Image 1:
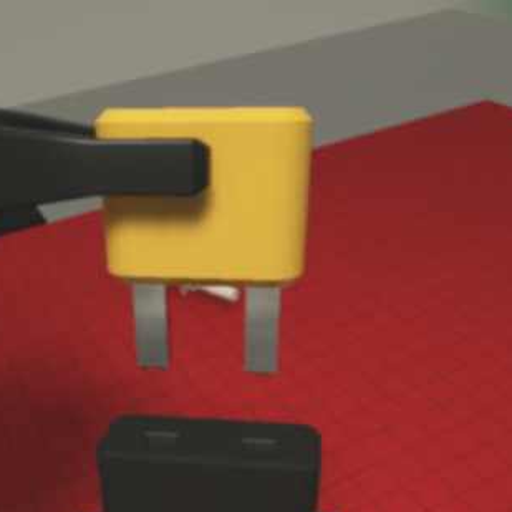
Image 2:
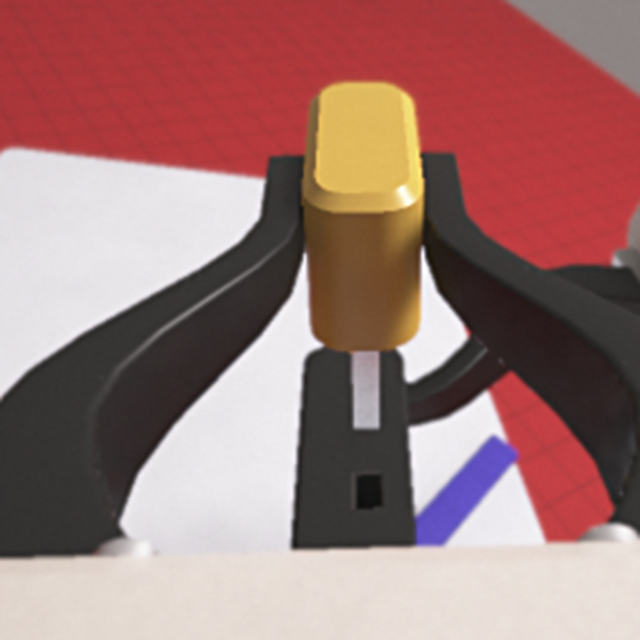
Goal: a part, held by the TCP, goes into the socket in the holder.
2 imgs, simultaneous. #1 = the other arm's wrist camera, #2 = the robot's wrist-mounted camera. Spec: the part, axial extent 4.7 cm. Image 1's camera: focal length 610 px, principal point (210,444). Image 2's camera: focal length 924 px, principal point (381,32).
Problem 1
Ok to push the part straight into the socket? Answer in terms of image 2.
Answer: Yes. It's lined up and straight, so slide it straight in.
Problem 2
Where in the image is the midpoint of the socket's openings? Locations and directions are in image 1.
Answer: (208,441)
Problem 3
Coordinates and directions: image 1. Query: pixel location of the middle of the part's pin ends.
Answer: (207,368)
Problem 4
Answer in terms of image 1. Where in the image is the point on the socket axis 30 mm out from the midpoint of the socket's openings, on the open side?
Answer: (206,306)
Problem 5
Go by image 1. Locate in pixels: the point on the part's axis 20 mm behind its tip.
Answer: (206,269)
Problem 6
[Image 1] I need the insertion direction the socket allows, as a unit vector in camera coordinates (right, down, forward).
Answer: [0.01, 0.88, 0.48]
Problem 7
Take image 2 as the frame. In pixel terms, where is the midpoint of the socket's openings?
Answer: (367,437)
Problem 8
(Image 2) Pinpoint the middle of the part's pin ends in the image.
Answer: (365,365)
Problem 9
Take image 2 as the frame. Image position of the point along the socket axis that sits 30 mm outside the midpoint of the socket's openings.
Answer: (364,307)
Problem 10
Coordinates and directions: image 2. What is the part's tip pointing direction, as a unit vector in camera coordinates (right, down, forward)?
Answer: [0.01, 0.91, 0.41]
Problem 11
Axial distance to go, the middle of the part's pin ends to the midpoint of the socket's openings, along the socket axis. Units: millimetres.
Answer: 17.2 mm
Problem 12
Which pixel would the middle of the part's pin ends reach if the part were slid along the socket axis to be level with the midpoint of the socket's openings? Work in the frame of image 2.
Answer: (367,437)
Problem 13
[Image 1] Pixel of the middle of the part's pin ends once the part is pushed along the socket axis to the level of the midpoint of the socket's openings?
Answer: (208,441)
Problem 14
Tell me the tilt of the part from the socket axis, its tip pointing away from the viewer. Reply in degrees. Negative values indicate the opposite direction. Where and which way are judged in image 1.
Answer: 0
